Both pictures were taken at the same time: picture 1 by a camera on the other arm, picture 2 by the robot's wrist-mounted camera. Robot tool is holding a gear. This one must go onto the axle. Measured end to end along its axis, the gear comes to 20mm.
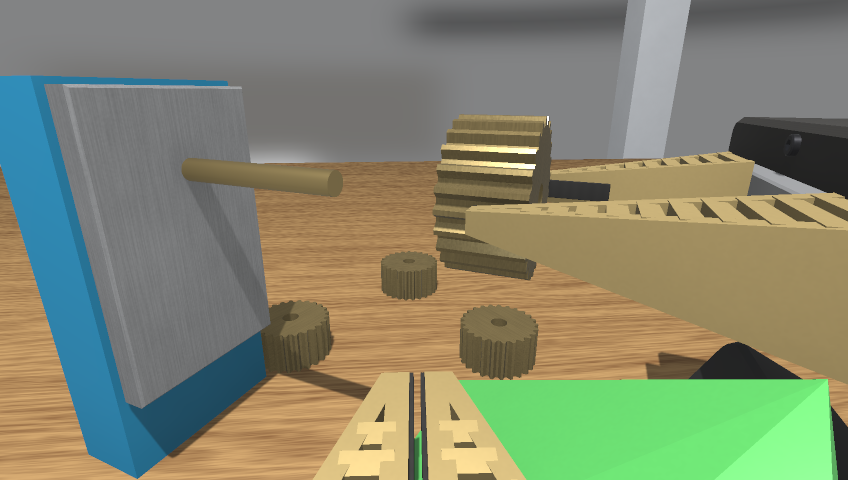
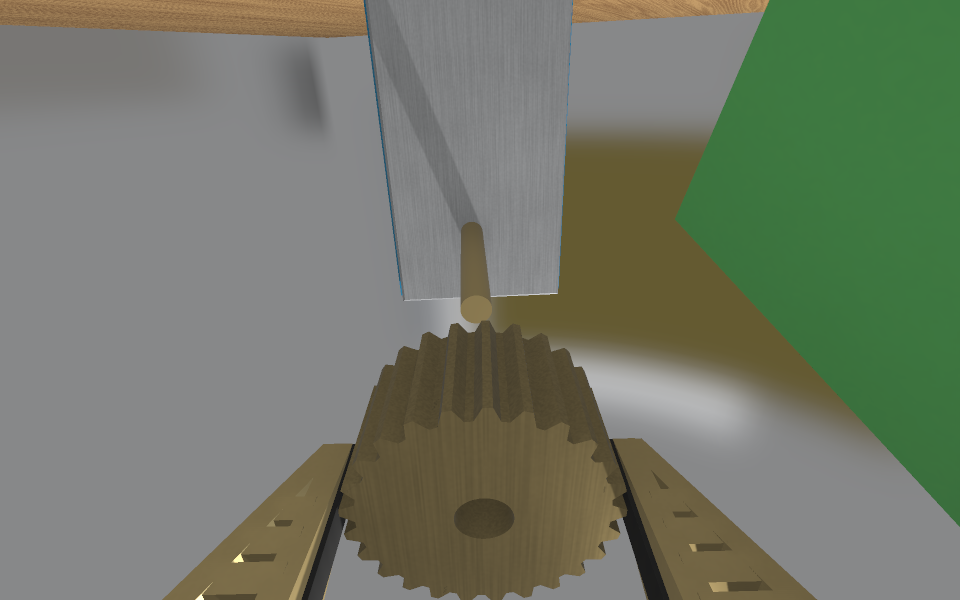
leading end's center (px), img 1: (459, 192)
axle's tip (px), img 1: (335, 183)
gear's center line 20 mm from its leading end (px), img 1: (538, 199)
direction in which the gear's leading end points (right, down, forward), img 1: [-0.93, -0.12, 0.35]
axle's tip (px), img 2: (476, 309)
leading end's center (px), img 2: (482, 416)
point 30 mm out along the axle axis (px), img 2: (480, 385)
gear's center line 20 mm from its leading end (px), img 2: (484, 517)
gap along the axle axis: 38 mm
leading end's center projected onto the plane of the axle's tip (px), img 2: (476, 312)
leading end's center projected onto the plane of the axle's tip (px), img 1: (335, 181)
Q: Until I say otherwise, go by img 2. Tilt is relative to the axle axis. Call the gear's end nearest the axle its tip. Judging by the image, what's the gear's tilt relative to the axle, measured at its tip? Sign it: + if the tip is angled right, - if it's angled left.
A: 2°
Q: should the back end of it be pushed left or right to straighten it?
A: right
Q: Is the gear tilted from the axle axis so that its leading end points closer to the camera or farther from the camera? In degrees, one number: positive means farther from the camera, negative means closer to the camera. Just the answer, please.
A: 0
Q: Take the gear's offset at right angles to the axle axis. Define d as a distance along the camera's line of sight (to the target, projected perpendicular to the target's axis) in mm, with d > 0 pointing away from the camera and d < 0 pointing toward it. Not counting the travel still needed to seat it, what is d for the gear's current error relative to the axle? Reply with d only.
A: 1
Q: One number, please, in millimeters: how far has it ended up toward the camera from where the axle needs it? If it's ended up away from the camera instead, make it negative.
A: -1 mm
